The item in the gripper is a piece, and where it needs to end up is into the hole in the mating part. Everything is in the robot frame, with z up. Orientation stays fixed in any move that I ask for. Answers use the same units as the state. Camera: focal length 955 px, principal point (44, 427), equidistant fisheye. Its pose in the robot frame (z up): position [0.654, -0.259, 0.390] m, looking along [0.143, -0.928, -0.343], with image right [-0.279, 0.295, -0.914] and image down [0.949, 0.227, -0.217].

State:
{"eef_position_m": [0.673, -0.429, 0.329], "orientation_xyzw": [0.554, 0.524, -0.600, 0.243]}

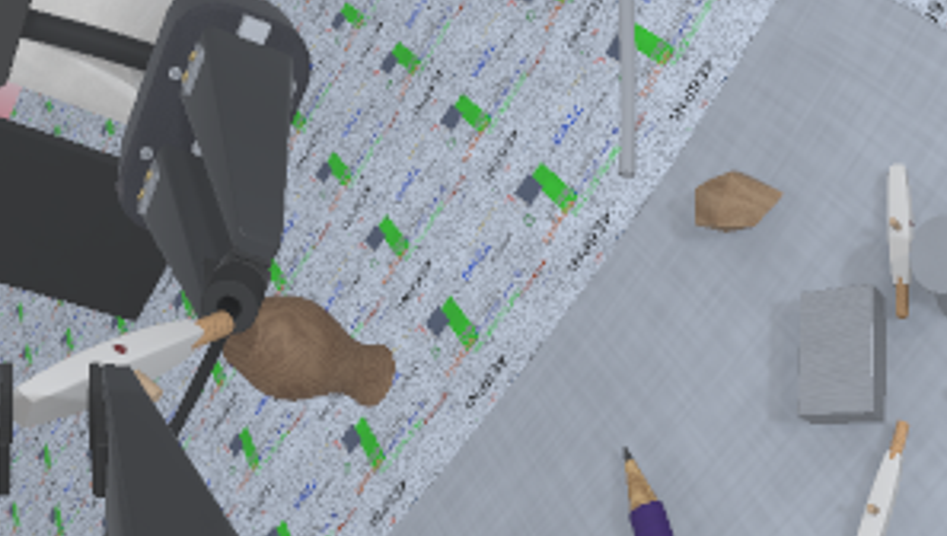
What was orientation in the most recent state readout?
[0.554, 0.524, -0.600, 0.243]

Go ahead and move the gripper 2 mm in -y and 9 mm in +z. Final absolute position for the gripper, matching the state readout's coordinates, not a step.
[0.673, -0.431, 0.338]

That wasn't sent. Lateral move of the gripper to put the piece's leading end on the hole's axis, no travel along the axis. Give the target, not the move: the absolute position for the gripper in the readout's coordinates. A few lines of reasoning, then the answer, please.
Now at [0.673, -0.429, 0.329]
Move by [0.002, -0.002, 0.000]
x: 0.673 + 0.002 = 0.675
y: -0.429 - 0.002 = -0.431
z: 0.329 + 0.000 = 0.329
Answer: [0.675, -0.431, 0.329]
